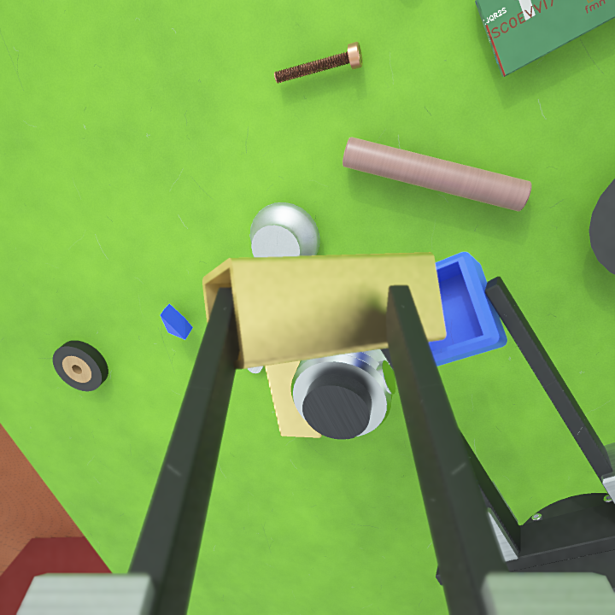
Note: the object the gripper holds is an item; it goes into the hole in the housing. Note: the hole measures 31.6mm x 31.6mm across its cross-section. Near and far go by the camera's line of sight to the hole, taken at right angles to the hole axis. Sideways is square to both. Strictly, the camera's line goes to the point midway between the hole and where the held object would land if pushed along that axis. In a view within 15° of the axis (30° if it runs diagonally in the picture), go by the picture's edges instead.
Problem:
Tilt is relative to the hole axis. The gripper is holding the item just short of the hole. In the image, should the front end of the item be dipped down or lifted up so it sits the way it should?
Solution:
down
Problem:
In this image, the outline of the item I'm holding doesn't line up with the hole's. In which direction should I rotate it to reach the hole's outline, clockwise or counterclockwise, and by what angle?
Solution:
Counterclockwise, 13°.
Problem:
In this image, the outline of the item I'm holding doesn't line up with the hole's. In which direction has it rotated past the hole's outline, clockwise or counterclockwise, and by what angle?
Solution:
Clockwise, 13°.
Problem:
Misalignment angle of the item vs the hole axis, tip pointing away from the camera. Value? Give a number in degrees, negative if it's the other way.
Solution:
-25
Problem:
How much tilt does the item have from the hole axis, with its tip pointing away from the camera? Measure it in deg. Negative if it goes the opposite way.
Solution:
-25
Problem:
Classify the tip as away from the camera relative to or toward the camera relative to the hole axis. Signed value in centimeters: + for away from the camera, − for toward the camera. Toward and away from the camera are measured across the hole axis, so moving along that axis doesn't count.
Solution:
-0.05
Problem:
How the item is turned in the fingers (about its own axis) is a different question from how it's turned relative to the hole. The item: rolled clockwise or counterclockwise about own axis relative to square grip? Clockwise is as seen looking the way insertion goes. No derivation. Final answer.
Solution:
Counterclockwise
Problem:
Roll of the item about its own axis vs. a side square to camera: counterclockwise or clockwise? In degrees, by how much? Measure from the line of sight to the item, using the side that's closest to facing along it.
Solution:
Counterclockwise, 5°
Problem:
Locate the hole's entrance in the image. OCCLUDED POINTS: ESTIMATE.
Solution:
(432, 310)
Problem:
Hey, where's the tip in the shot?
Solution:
(410, 301)
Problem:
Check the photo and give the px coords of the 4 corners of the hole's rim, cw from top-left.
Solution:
(387, 289), (458, 261), (483, 335), (408, 358)
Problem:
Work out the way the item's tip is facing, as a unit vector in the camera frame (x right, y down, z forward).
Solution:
[0.88, -0.08, 0.47]
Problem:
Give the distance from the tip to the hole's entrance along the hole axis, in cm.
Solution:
2.80 cm
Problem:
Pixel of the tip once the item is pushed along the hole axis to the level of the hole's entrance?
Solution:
(434, 310)
